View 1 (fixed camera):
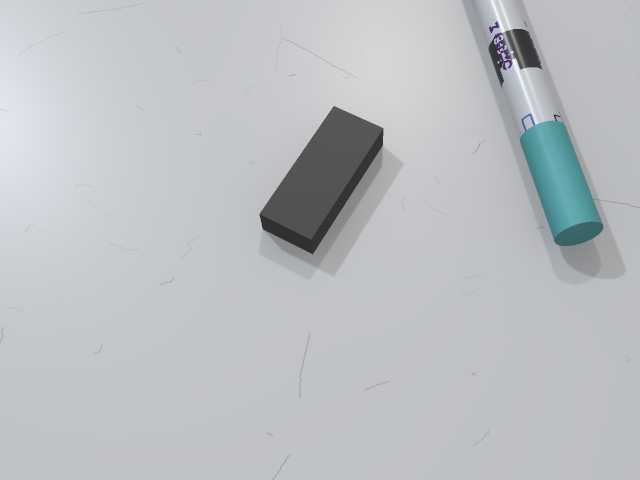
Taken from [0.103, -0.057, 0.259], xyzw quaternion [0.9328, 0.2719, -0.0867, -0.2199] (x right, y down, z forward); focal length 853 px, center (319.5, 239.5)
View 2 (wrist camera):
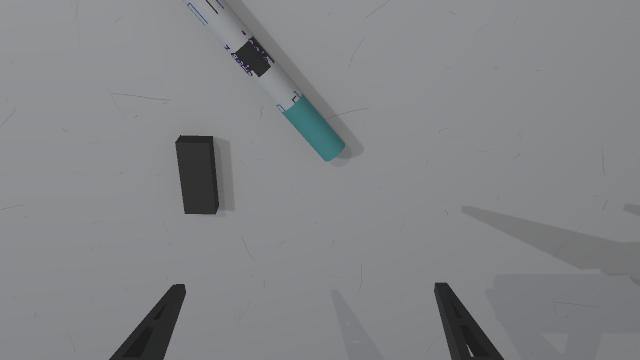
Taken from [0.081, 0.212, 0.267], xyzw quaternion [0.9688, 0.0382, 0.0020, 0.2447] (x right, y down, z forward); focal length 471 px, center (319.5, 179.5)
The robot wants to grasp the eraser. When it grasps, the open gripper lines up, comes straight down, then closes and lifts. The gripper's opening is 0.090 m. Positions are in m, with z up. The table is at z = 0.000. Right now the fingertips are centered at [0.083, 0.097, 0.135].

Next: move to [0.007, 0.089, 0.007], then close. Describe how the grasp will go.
It's held firmly, and lifts cleanly.
